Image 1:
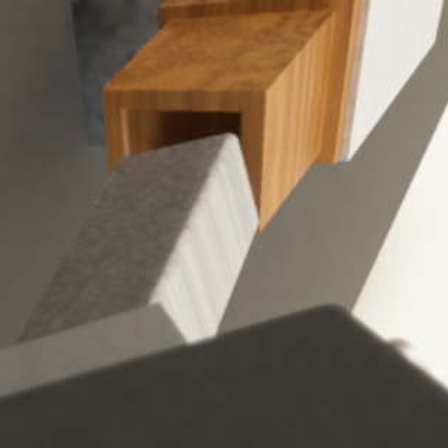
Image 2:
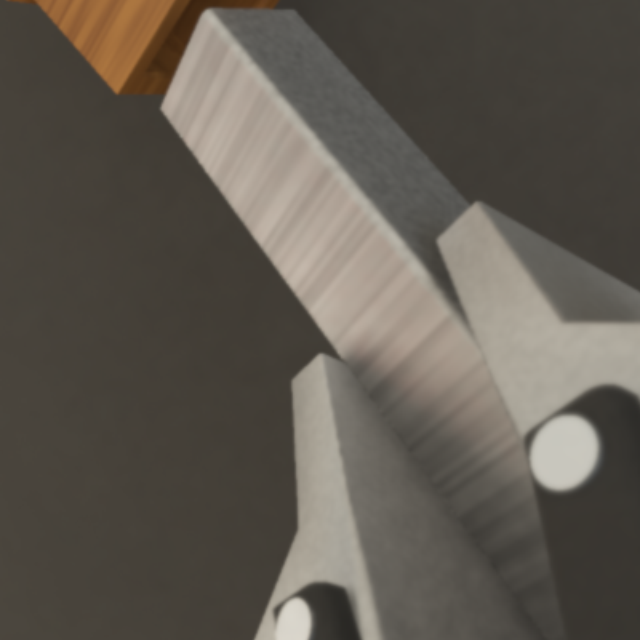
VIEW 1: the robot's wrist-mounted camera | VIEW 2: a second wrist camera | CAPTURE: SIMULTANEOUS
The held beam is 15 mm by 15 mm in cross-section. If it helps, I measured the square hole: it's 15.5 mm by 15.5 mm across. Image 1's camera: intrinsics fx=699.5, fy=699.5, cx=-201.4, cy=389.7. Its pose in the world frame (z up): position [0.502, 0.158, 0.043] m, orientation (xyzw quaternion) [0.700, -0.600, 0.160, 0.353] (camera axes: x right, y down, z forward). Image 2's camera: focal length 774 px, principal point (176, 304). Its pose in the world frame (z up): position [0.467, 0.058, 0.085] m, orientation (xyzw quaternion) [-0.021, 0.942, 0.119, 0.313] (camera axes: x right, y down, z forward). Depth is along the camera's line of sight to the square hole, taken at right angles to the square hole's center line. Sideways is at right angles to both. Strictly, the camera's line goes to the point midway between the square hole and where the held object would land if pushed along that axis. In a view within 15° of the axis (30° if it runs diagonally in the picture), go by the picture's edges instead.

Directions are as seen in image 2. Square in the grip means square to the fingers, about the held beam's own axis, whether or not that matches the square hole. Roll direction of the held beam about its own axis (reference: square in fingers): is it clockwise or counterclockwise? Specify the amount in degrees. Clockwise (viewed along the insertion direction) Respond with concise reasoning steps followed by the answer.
Across its tip, its midline runs from (204, 109) to (253, 8)
Square in the fingers, that would run from (196, 109) to (262, 10)
So it's rolled about 11° counterclockwise
Final answer: counterclockwise, 11°
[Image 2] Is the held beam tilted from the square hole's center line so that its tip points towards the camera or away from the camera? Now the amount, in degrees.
away, 10°
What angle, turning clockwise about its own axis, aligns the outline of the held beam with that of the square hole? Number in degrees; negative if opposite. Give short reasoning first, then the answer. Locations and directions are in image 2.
Across its tip, its midline runs from (204, 109) to (253, 8)
Matched to the square hole, that would run from (195, 108) to (263, 10)
So it's rolled about 12° counterclockwise
Final answer: +12
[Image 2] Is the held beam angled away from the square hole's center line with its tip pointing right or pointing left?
right
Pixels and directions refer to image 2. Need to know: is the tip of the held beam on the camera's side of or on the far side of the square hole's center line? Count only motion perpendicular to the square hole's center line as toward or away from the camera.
camera's side
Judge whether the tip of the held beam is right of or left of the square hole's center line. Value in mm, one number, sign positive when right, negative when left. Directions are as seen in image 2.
-1.5
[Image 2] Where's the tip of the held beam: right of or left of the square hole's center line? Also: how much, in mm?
left, 1.5 mm
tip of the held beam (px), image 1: (187, 191)
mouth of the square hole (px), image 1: (179, 161)
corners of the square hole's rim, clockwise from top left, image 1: (124, 111), (238, 114), (235, 212), (131, 200)
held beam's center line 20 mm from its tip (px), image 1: (142, 285)
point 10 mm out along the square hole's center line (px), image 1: (145, 201)
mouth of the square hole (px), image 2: (212, 28)
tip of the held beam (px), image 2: (227, 61)
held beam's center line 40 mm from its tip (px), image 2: (429, 311)
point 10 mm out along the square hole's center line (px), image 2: (261, 79)
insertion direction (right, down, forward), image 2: [-0.61, -0.75, 0.26]
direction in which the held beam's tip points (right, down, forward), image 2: [-0.49, -0.77, 0.40]
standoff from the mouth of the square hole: 6.9 mm
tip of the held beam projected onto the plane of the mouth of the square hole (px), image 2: (193, 25)
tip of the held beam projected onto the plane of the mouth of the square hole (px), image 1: (210, 163)
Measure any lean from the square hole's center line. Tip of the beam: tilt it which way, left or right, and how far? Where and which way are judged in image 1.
9° to the right
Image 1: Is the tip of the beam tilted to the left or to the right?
The tip is tilted to the left.
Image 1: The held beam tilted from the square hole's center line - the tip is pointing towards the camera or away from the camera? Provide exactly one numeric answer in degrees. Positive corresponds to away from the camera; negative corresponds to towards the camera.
+6
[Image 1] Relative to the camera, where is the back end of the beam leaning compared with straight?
Toward the camera
